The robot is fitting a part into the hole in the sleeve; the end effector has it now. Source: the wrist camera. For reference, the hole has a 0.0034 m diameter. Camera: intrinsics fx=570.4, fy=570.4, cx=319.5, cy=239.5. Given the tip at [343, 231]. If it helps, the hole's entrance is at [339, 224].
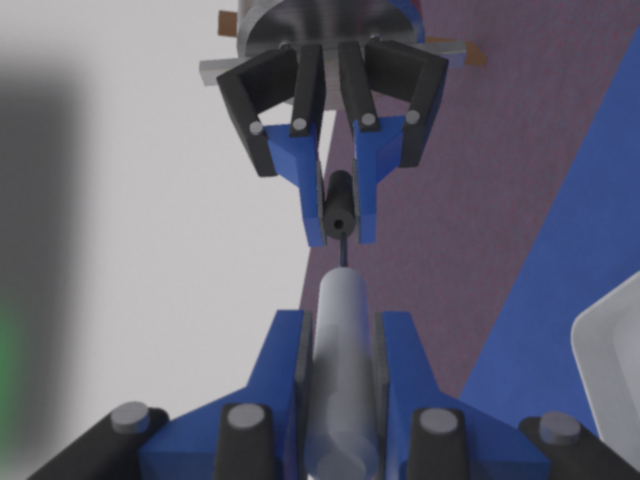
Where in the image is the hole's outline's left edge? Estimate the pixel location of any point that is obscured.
[333, 224]
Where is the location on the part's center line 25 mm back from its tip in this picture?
[343, 264]
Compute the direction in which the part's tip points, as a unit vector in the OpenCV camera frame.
[0.04, -0.37, 0.93]
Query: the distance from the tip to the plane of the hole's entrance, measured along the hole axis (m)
0.008
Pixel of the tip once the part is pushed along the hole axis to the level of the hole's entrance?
[343, 223]
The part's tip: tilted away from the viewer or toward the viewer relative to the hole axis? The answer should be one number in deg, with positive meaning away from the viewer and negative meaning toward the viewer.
-2.9
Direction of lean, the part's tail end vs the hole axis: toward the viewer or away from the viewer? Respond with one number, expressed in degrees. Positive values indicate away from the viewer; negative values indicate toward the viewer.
2.9
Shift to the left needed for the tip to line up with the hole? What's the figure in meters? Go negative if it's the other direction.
0.002
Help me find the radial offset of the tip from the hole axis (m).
0.002
